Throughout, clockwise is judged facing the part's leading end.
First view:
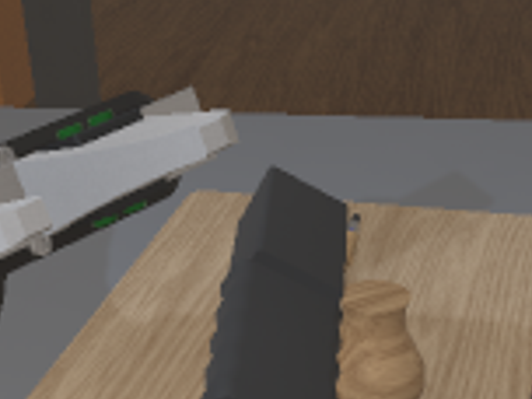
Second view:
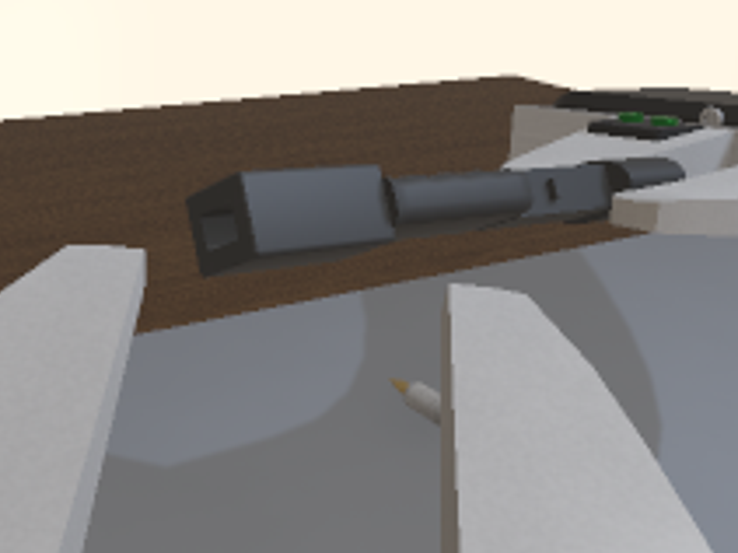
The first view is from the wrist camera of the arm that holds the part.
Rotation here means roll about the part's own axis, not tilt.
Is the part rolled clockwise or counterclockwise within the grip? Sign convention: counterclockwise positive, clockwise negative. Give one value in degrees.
24
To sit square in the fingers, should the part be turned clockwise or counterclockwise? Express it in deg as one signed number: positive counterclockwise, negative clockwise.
-24
